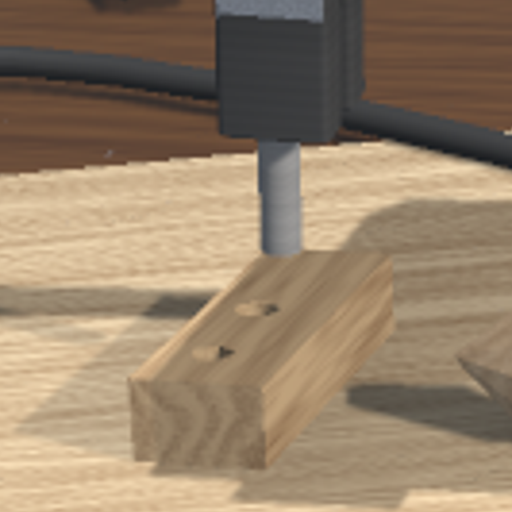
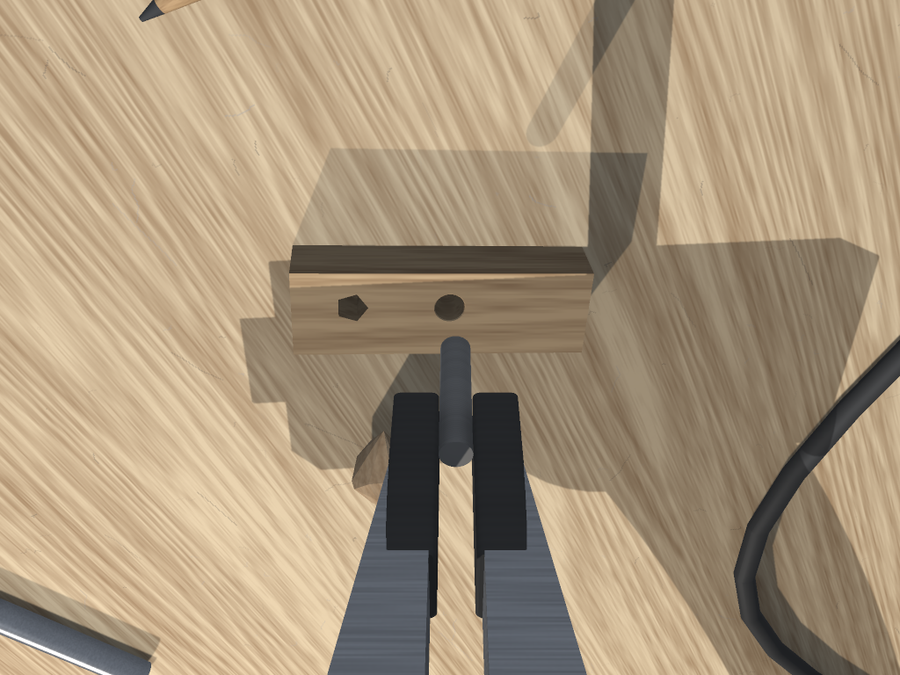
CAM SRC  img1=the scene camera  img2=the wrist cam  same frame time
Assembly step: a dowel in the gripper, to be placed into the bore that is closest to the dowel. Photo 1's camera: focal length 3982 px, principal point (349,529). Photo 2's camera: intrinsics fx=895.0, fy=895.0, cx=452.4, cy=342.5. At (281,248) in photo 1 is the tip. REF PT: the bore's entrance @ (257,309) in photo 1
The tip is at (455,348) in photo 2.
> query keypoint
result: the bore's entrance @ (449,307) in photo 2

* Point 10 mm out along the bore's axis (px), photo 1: (254,246)
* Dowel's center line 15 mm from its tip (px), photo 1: (279,156)
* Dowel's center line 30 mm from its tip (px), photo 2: (455,445)
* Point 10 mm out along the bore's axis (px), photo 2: (454,332)
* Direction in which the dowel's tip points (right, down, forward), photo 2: [0.00, -0.60, 0.80]
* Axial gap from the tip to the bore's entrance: 9.7 mm
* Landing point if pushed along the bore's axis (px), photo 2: (451,323)
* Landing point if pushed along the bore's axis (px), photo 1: (284,309)
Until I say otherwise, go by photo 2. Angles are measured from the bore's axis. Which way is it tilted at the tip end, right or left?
right
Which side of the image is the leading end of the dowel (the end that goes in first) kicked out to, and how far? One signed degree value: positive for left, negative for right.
-6°
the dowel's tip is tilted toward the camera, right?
yes
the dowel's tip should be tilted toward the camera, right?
no
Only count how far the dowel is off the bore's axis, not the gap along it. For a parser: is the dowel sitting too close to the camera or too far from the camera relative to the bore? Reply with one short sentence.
It is too far from the camera.
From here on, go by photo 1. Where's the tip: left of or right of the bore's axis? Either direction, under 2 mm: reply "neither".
Right
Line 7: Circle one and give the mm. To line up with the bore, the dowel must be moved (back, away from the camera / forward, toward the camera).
Back, away from the camera, 0.8 mm
